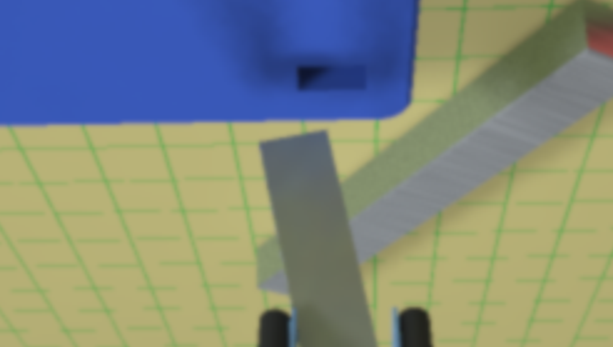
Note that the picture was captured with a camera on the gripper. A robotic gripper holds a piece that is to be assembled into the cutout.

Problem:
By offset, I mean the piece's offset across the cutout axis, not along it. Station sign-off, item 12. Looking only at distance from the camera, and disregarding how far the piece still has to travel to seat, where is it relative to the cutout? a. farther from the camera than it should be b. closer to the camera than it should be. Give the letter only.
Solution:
b
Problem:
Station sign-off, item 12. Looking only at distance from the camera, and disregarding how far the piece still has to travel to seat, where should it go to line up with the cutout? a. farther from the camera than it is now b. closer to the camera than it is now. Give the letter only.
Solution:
a
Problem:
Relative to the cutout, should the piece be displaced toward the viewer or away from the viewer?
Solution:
Away from the viewer
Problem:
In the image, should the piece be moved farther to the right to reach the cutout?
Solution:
Yes
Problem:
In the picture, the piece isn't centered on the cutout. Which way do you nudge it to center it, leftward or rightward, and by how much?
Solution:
Rightward, 5.7 mm
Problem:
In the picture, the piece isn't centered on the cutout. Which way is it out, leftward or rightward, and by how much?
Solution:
Leftward, 5.7 mm
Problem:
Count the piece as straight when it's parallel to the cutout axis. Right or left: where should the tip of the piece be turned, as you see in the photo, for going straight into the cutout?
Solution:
right
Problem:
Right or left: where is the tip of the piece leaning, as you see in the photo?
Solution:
left
